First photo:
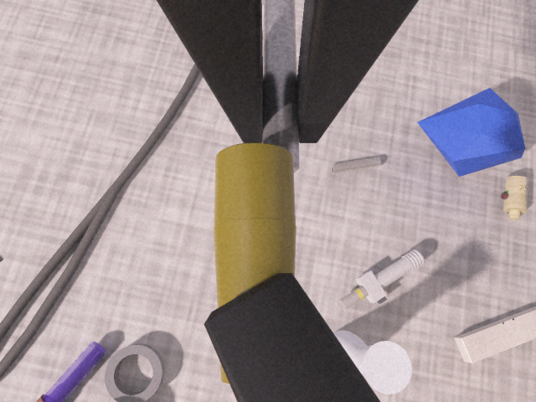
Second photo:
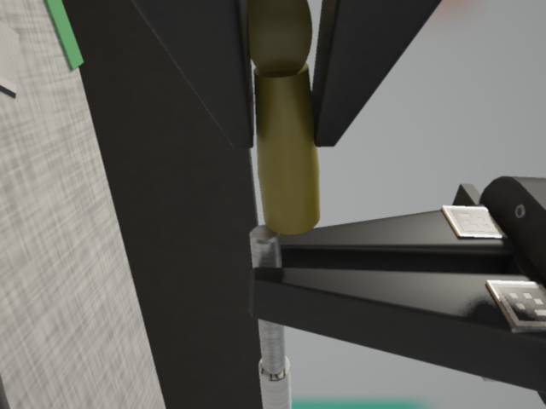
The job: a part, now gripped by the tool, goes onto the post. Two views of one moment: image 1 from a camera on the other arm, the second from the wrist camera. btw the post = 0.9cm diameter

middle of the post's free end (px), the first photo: (281, 170)
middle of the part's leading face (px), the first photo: (254, 158)
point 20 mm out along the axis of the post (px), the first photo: (282, 252)
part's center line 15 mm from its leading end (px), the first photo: (255, 224)
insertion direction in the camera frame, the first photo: [0.00, -0.95, 0.32]
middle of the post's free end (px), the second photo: (264, 232)
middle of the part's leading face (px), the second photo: (291, 216)
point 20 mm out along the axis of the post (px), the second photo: (260, 173)
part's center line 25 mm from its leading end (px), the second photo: (286, 143)
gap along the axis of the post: 1 mm
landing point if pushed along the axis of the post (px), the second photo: (292, 218)
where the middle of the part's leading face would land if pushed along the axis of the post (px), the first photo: (254, 156)

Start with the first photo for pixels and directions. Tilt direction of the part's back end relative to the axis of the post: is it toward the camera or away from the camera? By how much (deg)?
2 degrees away

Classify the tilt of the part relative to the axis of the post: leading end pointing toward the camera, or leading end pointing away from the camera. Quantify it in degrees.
2 degrees toward

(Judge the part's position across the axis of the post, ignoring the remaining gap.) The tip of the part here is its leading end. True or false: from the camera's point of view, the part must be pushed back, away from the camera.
True

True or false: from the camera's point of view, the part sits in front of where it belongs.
True

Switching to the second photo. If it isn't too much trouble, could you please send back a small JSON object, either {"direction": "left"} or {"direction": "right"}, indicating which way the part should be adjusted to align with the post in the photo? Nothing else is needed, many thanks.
{"direction": "left"}

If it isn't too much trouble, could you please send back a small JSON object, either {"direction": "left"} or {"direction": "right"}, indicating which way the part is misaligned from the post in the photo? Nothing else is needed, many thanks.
{"direction": "right"}
